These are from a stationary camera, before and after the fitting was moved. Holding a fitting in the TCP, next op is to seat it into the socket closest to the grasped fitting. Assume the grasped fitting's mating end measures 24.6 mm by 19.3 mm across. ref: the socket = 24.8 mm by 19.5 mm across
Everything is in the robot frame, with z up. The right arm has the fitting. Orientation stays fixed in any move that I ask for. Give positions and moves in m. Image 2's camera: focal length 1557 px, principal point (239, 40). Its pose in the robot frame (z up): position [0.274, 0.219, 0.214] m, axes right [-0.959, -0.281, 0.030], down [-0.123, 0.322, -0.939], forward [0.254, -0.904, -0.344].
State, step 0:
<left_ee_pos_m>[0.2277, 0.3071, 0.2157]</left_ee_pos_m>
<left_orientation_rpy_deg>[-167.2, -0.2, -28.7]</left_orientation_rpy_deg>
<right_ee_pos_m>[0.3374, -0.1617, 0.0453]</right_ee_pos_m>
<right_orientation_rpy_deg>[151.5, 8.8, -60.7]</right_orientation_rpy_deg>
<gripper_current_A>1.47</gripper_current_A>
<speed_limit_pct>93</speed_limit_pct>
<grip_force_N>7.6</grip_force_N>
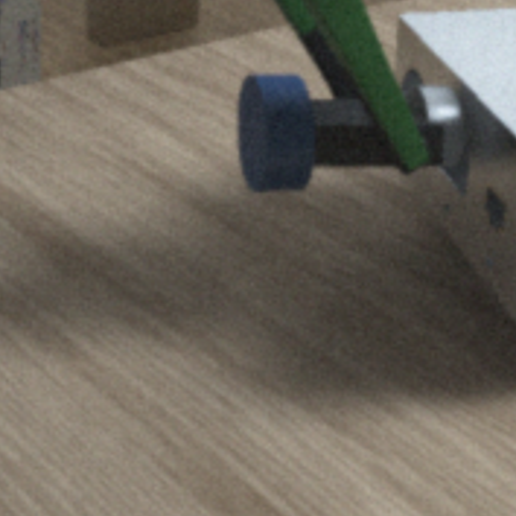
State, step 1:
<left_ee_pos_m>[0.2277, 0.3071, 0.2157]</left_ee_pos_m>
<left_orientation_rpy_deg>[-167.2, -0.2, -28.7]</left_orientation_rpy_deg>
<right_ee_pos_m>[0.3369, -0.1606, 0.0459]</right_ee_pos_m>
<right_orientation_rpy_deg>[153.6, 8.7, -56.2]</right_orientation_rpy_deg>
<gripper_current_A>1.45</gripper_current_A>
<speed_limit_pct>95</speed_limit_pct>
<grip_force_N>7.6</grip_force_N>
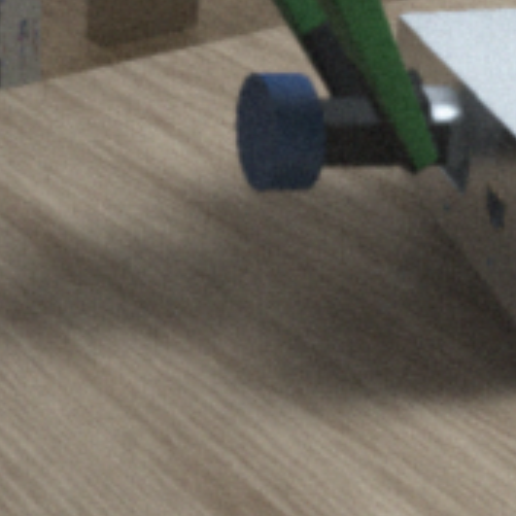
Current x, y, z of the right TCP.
[0.3369, -0.1606, 0.0459]

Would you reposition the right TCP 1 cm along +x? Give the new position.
[0.3469, -0.1606, 0.0459]

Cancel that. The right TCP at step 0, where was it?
[0.3374, -0.1617, 0.0453]
